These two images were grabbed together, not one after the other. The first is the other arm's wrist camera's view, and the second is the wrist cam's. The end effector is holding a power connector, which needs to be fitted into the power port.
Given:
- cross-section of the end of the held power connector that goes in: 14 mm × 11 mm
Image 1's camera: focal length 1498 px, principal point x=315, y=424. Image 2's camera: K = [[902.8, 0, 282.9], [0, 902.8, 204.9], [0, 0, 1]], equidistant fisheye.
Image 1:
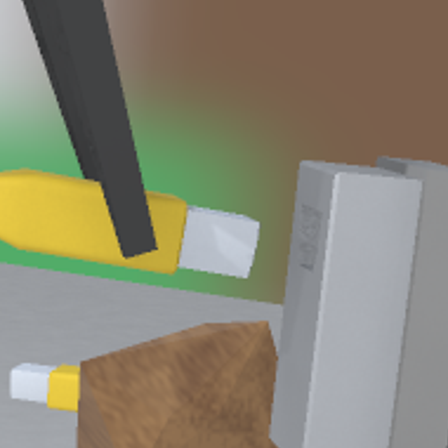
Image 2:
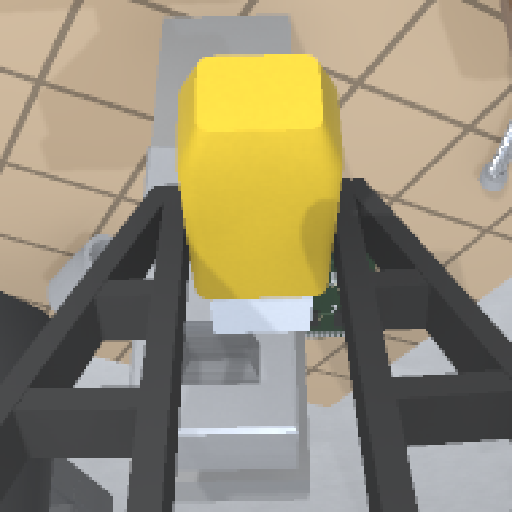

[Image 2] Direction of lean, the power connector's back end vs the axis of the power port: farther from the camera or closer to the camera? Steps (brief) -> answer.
If it were straight, the power connector would be seen about 31° from end-on
It's seen about 26° from end-on
Its back end leans 31 - 26 = 5° closer to the camera, so its tip points farther from the camera
=> closer
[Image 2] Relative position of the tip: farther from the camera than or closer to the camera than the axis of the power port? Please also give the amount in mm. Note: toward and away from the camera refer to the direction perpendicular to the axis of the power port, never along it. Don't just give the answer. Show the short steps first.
Image 2: tip at x=260, y=300, power port at x=213, y=352
Image 1: tip at x=248, y=247, power port at x=308, y=237
Let g be the gap along the axis, d the offset away from image 2's camera, and s the offset to the right in image 2
s ≈ 7.9 mm
In image 2 it looks 6.7 mm out along the axis: 0.46 g + 0.89 d - 0.05 s = 6.7
In image 1 it looks 11.5 mm out along the axis: 0.96 g + 0.01 d + 0.27 s = 11.5
Solving: g = 9.7 mm, d = 2.9 mm
=> 2.9 mm farther
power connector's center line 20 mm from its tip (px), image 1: x=146, y=229
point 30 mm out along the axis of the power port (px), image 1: x=152, y=224
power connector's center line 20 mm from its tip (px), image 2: x=259, y=233
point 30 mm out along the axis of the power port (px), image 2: x=198, y=245
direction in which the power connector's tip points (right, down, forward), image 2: [-0.02, 0.52, 0.85]
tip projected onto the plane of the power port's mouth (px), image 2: x=261, y=331
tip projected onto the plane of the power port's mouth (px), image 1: x=295, y=251
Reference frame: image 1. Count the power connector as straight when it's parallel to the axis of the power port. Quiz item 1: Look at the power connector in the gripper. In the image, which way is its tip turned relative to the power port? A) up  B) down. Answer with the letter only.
B
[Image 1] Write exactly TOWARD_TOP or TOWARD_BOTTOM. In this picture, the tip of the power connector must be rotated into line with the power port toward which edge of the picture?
TOWARD_TOP
